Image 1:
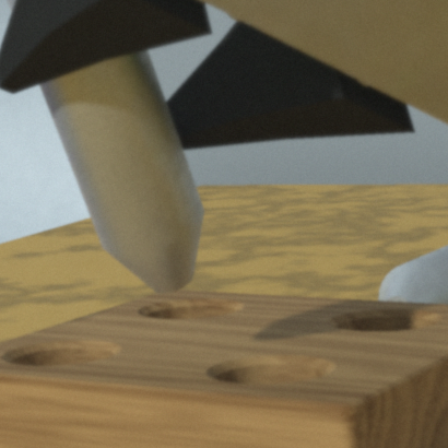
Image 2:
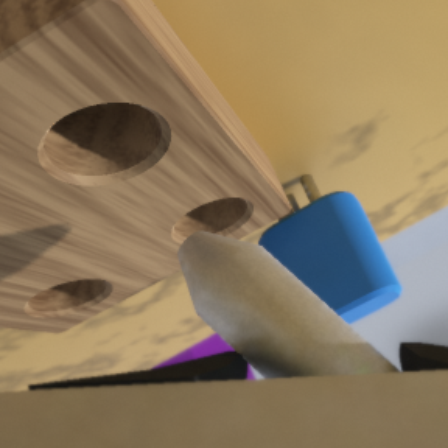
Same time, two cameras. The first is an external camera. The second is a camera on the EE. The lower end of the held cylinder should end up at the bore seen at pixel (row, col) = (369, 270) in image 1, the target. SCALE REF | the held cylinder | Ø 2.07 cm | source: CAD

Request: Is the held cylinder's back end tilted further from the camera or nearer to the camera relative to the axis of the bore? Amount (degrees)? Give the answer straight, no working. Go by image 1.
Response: Nearer, 17°

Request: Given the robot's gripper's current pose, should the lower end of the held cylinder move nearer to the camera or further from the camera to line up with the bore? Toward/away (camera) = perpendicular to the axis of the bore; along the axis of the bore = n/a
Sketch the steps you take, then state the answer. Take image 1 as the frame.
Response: Image 1: tip at (173, 281), bore at (270, 369)
Image 2: tip at (191, 245), bore at (108, 148)
Let g be the gap along the axis, d the offset away from image 1's camera, and s the offset to the right in image 1
s ≈ -17.7 mm
In image 1 it looks 17.7 mm out along the axis: 0.98 g + 0.22 d + 0.01 s = 17.7
In image 2 it looks 8.6 mm across the axis (right is positive): -0.58 d - 0.81 s = 8.6
Solving: g = 16.0 mm, d = 9.9 mm
So: Nearer

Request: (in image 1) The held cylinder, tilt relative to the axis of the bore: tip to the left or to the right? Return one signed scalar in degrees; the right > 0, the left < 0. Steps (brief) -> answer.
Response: Tip at (173, 281)
30 mm back along its center line: (122, 145)
If it were straight, that would be at (164, 127)
The difference has a component of 40.7 px to the left
At about 5.3 px/mm, that's 40.7 / 5.3 = 7.7 mm
Its back end leans asin(7.7 / 30) = 15° that way, so its tip points to the right
So: 15
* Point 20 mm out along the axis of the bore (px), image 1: (265, 264)
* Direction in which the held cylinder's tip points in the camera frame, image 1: [0.30, 0.86, 0.41]
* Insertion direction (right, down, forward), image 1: [0.05, 0.99, 0.13]
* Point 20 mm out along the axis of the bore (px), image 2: (146, 239)
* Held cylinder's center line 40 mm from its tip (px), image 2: (322, 365)
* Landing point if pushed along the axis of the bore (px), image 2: (165, 184)
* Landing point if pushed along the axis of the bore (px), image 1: (177, 362)
